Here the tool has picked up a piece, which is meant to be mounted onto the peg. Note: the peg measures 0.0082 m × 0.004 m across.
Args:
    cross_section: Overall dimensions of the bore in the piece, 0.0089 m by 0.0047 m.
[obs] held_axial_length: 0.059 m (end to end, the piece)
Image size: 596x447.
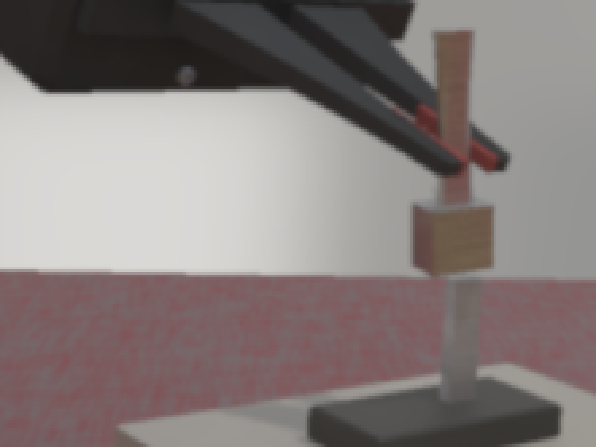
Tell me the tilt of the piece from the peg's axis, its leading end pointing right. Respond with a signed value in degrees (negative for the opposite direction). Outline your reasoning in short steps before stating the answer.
Leading end at (452, 267)
50 mm back along its center line: (453, 65)
If it were straight, that would be at (464, 64)
The difference has a component of 10.2 px left
At about 4.17 px/mm, that's 10.2 / 4.17 = 2.4 mm
Its back end leans asin(2.4 / 50) = 3° that way, so its leading end points right
Answer: 3
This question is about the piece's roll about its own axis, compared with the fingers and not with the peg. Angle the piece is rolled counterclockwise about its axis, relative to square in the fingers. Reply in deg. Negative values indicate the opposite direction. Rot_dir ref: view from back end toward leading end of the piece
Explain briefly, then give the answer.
Across its leading end, its midline runs from (421, 271) to (482, 262)
Square in the fingers, that would run from (428, 274) to (475, 260)
So it's rolled about 19° clockwise
Answer: -19
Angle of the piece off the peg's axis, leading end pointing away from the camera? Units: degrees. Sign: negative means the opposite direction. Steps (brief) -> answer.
If it were straight, the piece would be seen about 79° from end-on
It's seen about 74° from end-on
Its back end leans 79 - 74 = 5° toward the camera, so its leading end points away from the camera
Answer: 5
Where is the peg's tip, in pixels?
(464, 277)
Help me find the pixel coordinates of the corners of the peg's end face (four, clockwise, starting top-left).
(446, 277), (473, 274), (482, 277), (456, 280)
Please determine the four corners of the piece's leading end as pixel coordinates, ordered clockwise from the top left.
(409, 265), (470, 256), (494, 268), (433, 278)
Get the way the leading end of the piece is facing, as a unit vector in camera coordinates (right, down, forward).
[-0.03, 0.99, 0.15]
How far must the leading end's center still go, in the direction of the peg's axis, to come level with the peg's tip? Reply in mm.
3.4 mm
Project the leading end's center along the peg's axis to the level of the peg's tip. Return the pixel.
(451, 280)
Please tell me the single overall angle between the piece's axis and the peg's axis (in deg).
5 deg
